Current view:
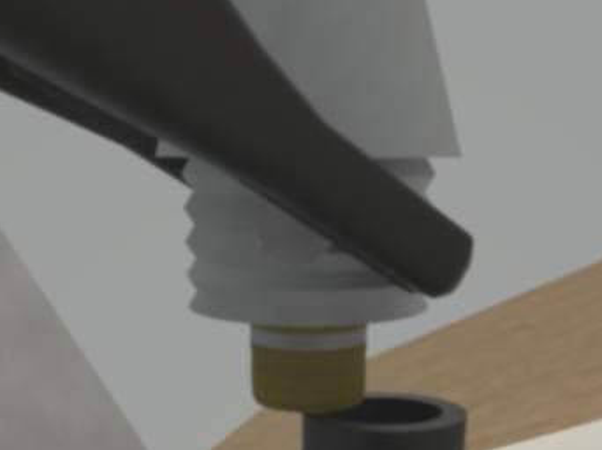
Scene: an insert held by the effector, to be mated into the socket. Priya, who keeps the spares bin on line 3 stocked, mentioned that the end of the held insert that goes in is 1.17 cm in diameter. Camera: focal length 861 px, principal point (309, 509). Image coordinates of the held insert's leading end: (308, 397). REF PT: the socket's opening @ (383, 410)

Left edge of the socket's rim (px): (325, 409)
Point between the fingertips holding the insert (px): (350, 236)
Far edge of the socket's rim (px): (381, 396)
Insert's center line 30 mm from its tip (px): (308, 72)
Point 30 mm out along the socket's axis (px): (396, 81)
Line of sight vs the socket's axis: 76.5 degrees
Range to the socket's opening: 8.8 cm
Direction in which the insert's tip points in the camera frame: [0.00, 0.92, 0.39]
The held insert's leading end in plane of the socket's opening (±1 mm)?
Yes
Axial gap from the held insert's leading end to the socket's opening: 0.7 mm
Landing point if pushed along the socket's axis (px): (308, 404)
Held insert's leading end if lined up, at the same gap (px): (384, 402)
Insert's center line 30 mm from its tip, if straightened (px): (310, 74)
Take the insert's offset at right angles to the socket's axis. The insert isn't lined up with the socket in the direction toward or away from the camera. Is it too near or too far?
Too far
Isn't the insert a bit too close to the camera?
No
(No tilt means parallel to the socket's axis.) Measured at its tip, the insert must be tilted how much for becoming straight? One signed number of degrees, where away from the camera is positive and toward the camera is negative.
-2.6°
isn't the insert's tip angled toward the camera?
no
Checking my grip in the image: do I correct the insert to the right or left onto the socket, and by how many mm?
Right, 7.7 mm
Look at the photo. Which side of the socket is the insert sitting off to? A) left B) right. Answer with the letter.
A
